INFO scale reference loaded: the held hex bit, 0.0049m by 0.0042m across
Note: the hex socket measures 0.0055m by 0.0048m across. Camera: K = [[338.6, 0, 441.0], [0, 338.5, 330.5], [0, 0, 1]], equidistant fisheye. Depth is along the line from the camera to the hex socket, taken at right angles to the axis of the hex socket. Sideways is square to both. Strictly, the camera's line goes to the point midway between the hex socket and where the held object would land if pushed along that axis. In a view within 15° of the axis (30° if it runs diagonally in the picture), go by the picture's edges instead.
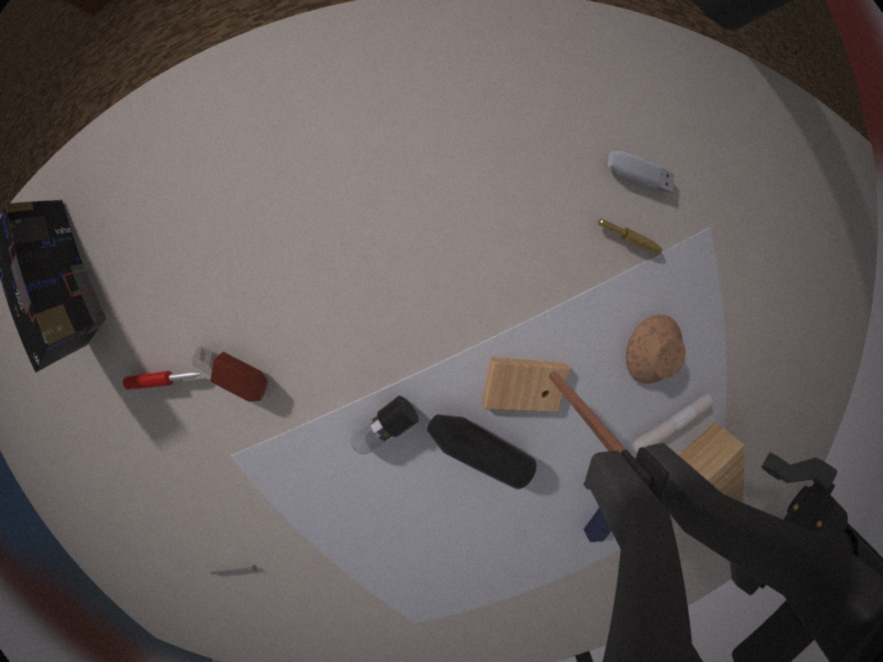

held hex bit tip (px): (553, 375)
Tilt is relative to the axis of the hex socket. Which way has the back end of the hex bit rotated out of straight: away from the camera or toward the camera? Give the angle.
Toward the camera, 4.0°
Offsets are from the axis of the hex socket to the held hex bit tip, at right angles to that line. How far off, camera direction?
22 mm too close to the camera.
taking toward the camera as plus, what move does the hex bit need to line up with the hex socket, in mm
-22 mm
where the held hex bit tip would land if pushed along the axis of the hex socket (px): (537, 358)
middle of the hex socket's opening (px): (546, 394)
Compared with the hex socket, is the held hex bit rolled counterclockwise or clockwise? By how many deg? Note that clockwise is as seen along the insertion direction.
Unclear from this view: probably between 3.0° clockwise and 31.0° counterclockwise. I'd look again from closer, or from another side.
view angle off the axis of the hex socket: 35.5°
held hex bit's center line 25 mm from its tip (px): (572, 397)
